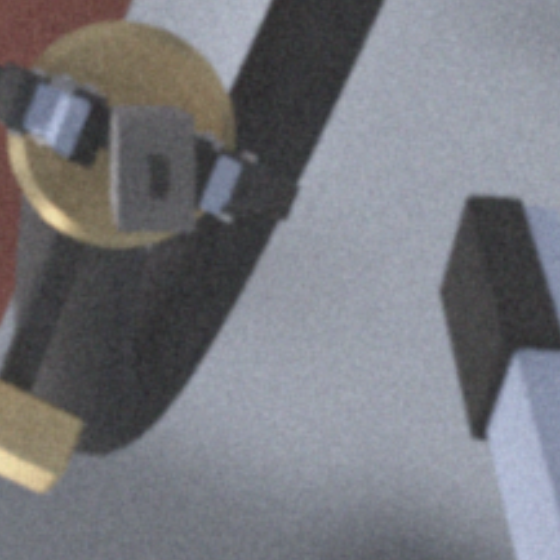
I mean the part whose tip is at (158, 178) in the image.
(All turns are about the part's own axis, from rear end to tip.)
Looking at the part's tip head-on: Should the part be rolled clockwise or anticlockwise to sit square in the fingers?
clockwise
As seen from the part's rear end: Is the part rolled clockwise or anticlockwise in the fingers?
clockwise
